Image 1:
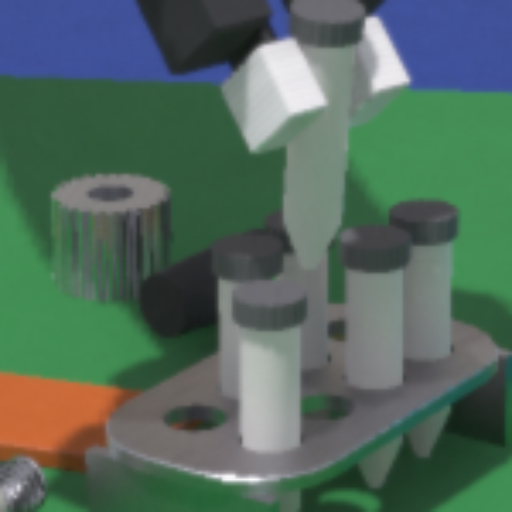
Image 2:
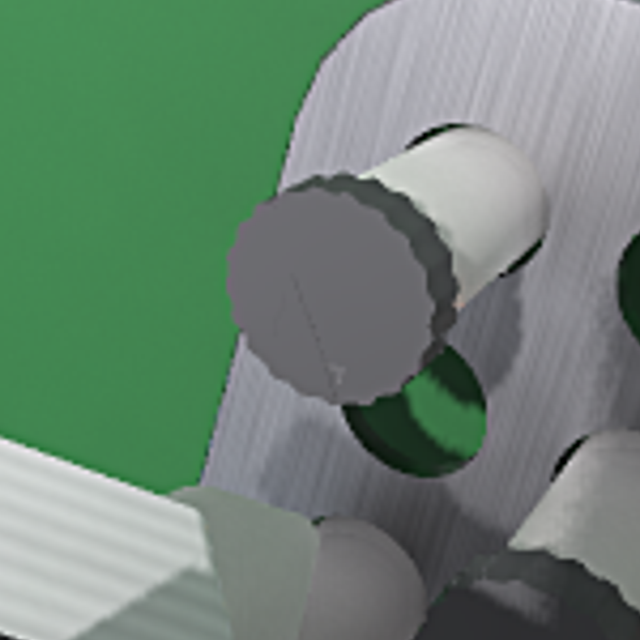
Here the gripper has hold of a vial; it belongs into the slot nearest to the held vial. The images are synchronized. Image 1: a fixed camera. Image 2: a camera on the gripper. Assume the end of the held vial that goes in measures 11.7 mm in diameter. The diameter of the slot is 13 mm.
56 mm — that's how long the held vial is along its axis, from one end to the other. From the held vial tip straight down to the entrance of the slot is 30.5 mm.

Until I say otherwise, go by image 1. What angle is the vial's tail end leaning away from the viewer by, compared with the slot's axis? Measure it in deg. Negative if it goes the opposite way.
-6
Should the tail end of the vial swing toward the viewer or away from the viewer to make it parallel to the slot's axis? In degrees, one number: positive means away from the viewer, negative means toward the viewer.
+6
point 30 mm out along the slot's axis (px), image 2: x=264, y=534
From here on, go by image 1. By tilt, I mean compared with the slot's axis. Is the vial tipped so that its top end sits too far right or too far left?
right
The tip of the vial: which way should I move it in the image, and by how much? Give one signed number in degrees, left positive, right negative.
-4°
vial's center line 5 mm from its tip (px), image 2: x=262, y=557
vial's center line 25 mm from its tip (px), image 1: x=316, y=153
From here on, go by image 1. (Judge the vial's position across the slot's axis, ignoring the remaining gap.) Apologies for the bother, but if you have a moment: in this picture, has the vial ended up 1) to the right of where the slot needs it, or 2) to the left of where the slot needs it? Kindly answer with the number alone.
2
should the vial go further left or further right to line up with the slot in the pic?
further right
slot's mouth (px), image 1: x=324, y=407
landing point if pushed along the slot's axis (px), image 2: x=442, y=398
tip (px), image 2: x=300, y=536
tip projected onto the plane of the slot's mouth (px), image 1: x=309, y=407
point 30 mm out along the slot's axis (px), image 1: x=323, y=269
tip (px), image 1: x=308, y=266
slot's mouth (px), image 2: x=410, y=400
